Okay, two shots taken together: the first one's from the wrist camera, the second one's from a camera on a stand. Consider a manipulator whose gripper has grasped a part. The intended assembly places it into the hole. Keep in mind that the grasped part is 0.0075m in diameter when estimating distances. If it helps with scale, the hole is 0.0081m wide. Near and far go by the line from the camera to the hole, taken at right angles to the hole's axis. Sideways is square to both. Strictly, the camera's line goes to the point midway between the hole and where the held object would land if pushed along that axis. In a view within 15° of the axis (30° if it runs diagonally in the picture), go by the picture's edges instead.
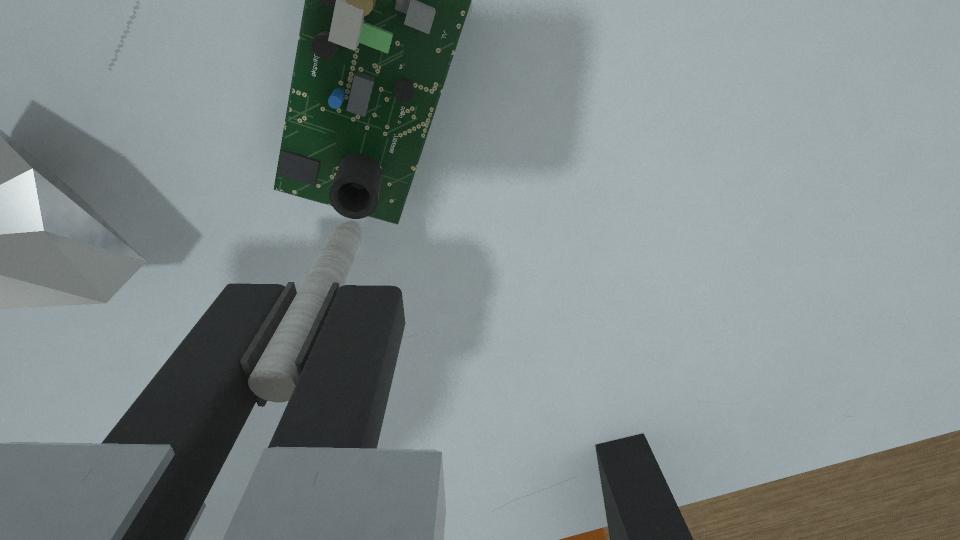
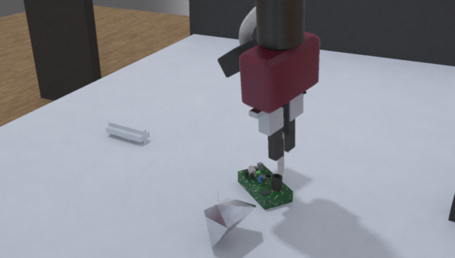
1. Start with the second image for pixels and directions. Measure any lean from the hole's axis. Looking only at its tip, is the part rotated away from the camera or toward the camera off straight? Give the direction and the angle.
Away from the camera, 6°

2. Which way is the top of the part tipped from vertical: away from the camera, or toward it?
toward

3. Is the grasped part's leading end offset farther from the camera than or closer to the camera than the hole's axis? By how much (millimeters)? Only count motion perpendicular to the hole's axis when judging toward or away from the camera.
Closer, 3 mm

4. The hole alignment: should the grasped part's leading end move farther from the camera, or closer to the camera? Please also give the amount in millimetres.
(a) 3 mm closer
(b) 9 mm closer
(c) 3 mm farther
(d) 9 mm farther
c
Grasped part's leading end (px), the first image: (352, 227)
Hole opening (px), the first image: (353, 198)
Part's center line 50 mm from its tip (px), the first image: (275, 381)
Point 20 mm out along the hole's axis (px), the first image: (342, 238)
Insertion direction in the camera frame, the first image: [-0.10, -0.56, 0.83]
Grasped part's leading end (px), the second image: (281, 173)
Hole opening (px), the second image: (277, 176)
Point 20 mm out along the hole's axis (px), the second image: (278, 160)
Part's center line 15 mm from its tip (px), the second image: (280, 162)
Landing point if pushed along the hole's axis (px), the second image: (280, 178)
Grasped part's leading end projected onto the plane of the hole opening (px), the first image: (354, 217)
